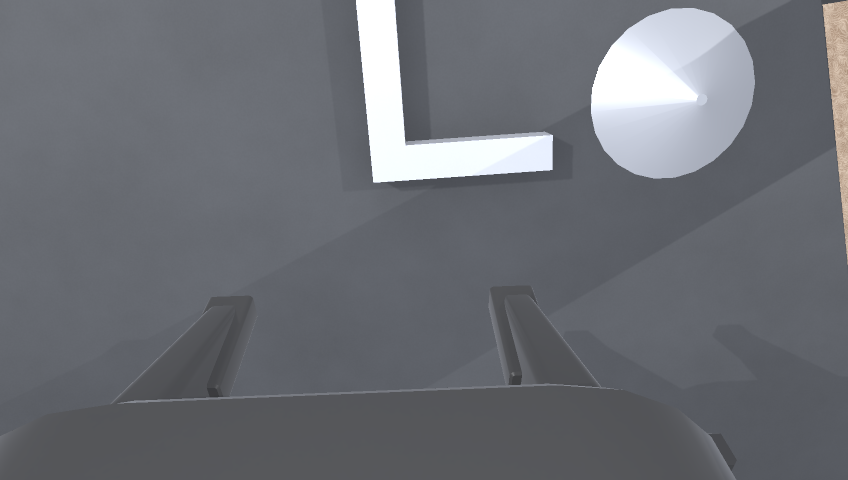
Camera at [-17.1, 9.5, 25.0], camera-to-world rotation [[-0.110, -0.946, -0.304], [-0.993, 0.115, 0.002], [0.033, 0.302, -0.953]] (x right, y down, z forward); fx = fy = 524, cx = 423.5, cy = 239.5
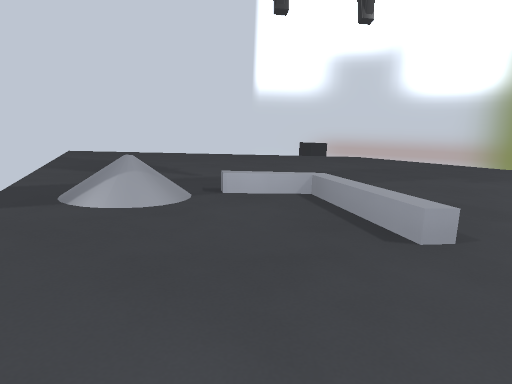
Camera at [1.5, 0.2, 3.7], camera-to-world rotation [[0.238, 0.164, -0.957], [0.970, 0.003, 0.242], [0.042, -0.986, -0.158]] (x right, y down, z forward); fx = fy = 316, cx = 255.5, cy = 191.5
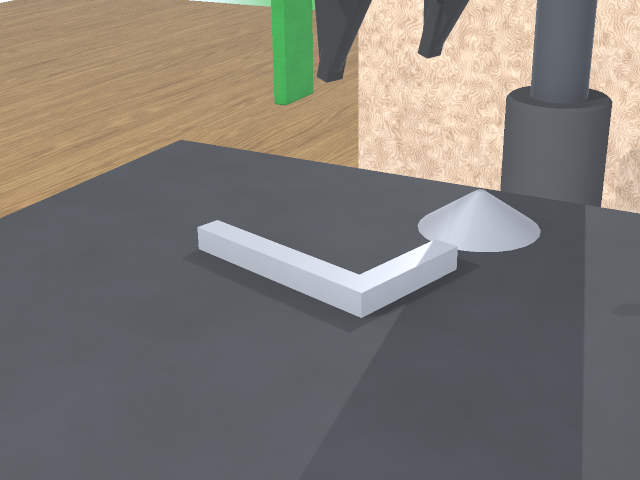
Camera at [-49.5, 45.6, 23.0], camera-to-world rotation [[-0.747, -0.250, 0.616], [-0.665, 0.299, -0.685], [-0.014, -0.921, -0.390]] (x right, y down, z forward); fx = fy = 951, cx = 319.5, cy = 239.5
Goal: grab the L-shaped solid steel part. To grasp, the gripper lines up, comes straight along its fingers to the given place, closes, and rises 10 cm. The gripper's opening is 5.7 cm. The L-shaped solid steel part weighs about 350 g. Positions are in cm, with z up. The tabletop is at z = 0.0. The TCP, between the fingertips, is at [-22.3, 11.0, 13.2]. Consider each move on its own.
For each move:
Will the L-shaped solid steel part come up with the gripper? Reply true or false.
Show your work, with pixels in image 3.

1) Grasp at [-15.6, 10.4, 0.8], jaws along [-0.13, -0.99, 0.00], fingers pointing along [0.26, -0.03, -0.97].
Open fingertips: [251, 280] and [329, 251]
Their height above the table: 0.8 cm
Way in: clear.
The fingers overlap it by 0.7 cm from their tips.
Width at the pads: 1.5 cm
Once gripped, the pads press on it head-on.
Weight: about 350 g
Center of mass: [324, 267]
The pads can hold that.
Answer: true

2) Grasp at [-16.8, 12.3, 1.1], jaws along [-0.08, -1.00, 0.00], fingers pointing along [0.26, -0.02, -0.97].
Open fingertips: [243, 294] and [322, 262]
Their height above the table: 1.1 cm
Way in: clear.
The fingers overlap it by 0.4 cm from their tips.
Width at the pads: 1.5 cm
Once gripped, the pads press on it head-on.
Weight: about 350 g
Center of mass: [324, 267]
The pads can hold that.
Answer: true

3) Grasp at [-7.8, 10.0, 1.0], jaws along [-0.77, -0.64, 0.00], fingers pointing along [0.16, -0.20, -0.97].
Open fingertips: [157, 227] and [249, 227]
Their height above the table: 1.0 cm
Way in: clear.
The fingers overlap it by 0.5 cm from their tips.
They only catch its edge, so the first finger pushes it aside.
Answer: false

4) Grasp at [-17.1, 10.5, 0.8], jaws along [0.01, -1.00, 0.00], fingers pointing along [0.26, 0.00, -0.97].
Open fingertips: [273, 290] and [341, 256]
Their height above the table: 0.8 cm
Way in: clear.
The fingers overlap it by 0.7 cm from their tips.
Width at the pads: 1.5 cm
Once gripped, the pads press on it head-on.
Weight: about 350 g
Center of mass: [324, 267]
The pads can hold that.
Answer: true

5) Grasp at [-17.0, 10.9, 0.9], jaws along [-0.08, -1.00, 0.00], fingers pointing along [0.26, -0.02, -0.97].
Open fingertips: [263, 289] and [339, 258]
Their height above the table: 0.9 cm
Way in: clear.
The fingers overlap it by 0.6 cm from their tips.
Width at the pads: 1.5 cm
Once gripped, the pads press on it head-on.
Weight: about 350 g
Center of mass: [324, 267]
The pads can hold that.
Answer: true

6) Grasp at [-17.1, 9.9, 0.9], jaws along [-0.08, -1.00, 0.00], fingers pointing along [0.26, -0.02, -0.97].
Open fingertips: [278, 283] and [352, 252]
Their height above the table: 0.9 cm
Way in: clear.
The fingers overlap it by 0.6 cm from their tips.
Width at the pads: 1.5 cm
Once gripped, the pads press on it head-on.
Weight: about 350 g
Center of mass: [324, 267]
The pads can hold that.
Answer: true

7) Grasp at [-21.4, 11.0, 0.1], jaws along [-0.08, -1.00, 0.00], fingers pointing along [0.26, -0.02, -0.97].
Open fingertips: [325, 329] and [401, 294]
Their height above the table: 0.1 cm
Way in: a finger hits the L-shaped solid steel part at [404, 272].
Answer: false

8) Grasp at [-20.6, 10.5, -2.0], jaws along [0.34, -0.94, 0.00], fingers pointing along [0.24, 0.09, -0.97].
Open fingertips: [340, 363] and [375, 315]
Their height above the table: -2.0 cm
Way in: a finger hits the L-shaped solid steel part at [397, 262].
Answer: false
